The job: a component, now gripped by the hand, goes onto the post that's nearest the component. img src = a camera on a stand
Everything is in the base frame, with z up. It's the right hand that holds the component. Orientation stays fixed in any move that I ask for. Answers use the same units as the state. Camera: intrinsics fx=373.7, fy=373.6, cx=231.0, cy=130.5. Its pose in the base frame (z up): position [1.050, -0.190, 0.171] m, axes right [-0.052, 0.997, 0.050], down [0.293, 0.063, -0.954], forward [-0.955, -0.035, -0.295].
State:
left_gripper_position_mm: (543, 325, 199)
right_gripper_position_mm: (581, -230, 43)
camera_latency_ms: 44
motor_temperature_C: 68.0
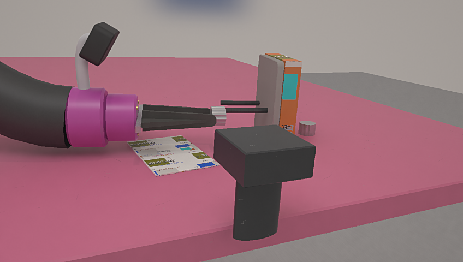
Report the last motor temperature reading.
68.0 C
